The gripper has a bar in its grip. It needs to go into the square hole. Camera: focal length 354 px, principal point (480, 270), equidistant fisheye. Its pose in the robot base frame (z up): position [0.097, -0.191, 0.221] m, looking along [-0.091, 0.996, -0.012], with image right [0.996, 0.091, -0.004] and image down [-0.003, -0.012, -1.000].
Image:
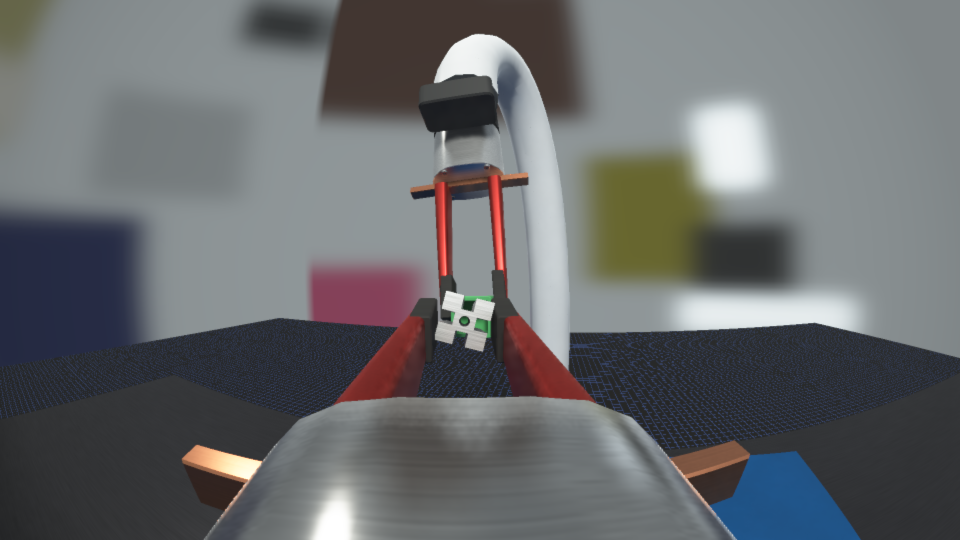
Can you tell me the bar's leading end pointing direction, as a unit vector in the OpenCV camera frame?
[-0.04, 0.13, 0.99]

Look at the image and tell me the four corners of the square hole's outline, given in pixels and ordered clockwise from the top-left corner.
(454, 300), (487, 300), (487, 334), (454, 333)

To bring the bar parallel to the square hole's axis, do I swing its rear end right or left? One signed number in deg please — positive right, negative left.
-10.4

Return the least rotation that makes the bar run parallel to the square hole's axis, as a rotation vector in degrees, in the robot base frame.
[5, -1, -10]

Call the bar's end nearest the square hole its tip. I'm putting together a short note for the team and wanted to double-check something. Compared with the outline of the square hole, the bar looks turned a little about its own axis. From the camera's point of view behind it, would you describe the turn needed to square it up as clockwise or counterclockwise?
Counterclockwise

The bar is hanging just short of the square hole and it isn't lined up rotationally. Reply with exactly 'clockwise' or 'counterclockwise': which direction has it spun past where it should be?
clockwise

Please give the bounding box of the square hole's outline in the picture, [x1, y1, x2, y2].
[454, 300, 487, 334]

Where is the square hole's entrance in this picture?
(471, 317)

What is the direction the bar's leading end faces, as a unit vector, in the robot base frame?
[-0.13, 0.98, -0.15]

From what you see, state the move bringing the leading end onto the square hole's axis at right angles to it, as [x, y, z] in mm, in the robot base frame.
[0.0, 0.0, -0.3]

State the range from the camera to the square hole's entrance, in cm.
22.4 cm

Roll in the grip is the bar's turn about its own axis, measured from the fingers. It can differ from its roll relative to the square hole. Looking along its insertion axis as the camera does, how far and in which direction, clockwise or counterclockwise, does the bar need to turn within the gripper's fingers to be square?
It needs to turn 14.4° counterclockwise in the fingers.

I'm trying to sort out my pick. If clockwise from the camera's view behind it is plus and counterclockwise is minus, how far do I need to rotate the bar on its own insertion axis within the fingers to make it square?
-14.4°

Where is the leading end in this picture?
(464, 320)

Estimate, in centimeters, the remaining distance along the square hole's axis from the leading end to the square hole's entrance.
Can't tell exactly from nearly end-on: roughly 2.00 to 4.30 cm. A side view would help.

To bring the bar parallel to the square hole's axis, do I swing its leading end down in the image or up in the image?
Up

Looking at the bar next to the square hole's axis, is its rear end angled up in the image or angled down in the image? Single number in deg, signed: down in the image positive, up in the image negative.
-4.8
